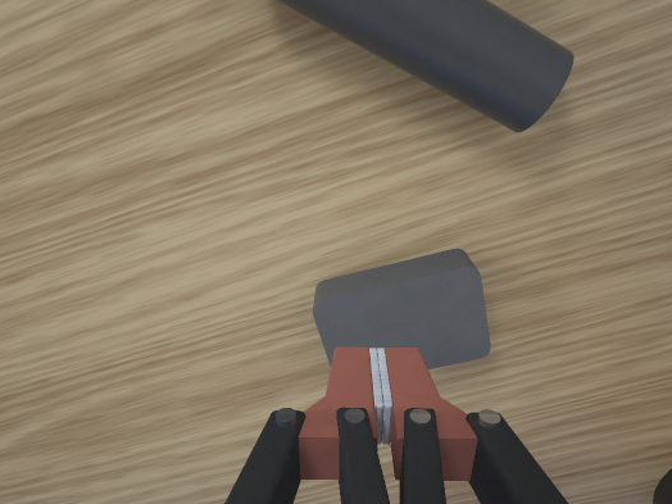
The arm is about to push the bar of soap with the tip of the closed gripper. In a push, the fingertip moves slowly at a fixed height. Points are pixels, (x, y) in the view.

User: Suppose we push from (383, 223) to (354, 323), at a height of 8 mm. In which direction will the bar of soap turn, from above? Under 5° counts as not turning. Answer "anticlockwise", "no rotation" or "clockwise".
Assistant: anticlockwise
